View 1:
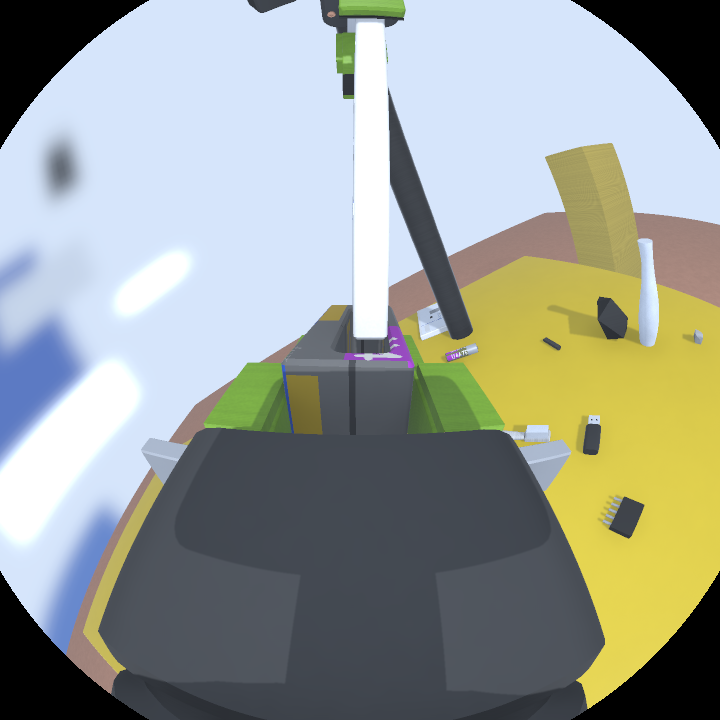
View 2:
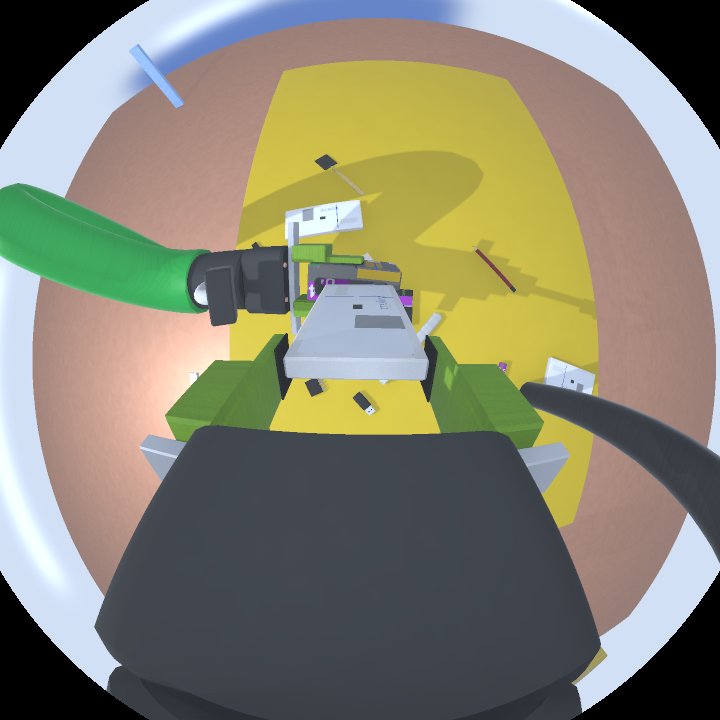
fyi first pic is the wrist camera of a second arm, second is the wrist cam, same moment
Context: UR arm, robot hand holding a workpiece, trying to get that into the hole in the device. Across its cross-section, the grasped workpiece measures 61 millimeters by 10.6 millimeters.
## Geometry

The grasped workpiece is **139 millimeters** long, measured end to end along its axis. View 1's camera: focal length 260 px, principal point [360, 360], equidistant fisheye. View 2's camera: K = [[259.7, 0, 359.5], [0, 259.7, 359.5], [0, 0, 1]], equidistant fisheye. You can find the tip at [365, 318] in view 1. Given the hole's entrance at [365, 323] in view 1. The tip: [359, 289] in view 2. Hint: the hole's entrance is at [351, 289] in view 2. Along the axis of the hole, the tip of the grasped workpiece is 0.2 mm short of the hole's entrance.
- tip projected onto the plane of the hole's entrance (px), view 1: [365, 319]

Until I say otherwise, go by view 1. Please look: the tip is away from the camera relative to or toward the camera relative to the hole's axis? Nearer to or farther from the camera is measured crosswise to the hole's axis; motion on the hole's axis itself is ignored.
away

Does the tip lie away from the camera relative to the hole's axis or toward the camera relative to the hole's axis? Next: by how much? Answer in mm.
away, 7.0 mm
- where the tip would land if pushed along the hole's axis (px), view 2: [359, 289]
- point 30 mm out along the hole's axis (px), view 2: [350, 297]

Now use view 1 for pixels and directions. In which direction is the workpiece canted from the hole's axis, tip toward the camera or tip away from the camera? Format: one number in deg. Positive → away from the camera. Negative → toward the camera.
0
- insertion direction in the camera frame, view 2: [0.01, -0.49, 0.87]

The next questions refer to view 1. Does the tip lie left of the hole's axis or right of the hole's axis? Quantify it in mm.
right, 0.1 mm

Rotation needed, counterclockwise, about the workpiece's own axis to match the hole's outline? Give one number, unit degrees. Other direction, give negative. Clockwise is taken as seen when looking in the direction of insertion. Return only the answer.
-4

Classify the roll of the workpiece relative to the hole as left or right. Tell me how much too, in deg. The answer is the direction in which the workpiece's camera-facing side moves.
right, 4°
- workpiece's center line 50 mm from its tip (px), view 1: [366, 199]
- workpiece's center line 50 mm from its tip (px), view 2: [358, 306]
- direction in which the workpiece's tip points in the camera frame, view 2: [0.01, -0.49, 0.87]
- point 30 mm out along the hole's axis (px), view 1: [365, 245]
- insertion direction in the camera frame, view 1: [0.00, 0.93, 0.37]
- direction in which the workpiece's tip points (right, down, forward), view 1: [0.00, 0.93, 0.37]
